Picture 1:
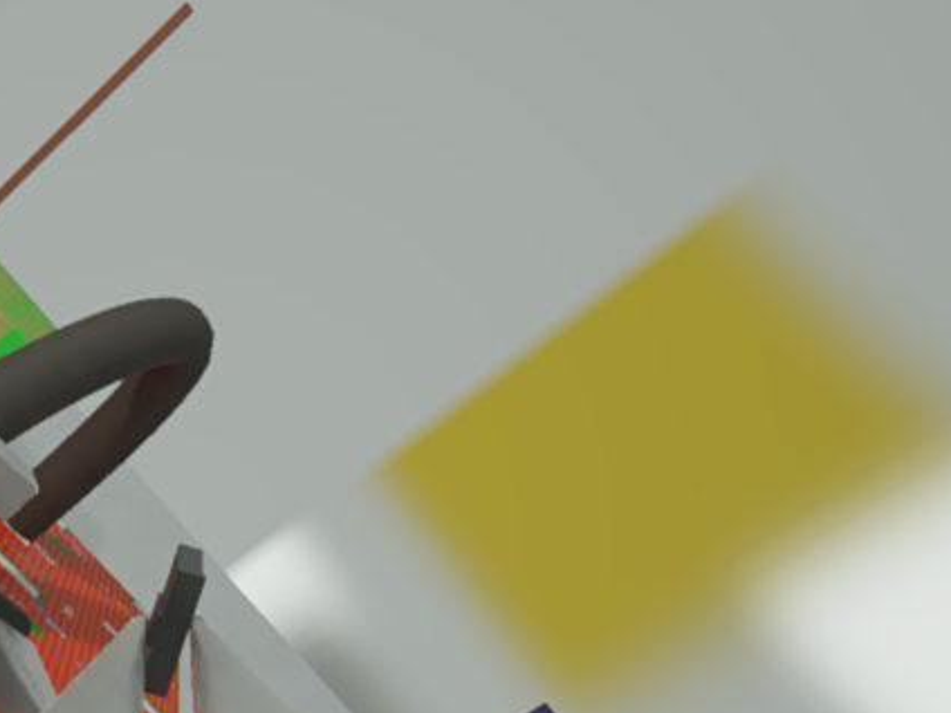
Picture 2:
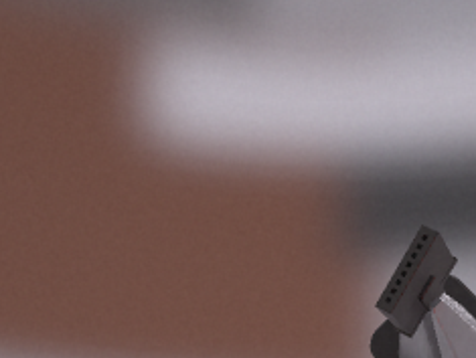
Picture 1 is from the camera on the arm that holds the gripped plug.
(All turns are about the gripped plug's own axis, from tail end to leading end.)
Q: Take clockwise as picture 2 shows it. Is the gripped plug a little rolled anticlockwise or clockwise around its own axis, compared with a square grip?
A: anticlockwise
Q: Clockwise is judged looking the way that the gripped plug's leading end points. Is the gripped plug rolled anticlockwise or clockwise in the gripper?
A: clockwise
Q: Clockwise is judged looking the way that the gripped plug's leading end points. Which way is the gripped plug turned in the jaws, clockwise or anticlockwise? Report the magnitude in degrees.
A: clockwise, 17°
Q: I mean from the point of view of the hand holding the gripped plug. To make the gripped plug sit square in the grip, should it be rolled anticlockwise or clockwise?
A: anticlockwise
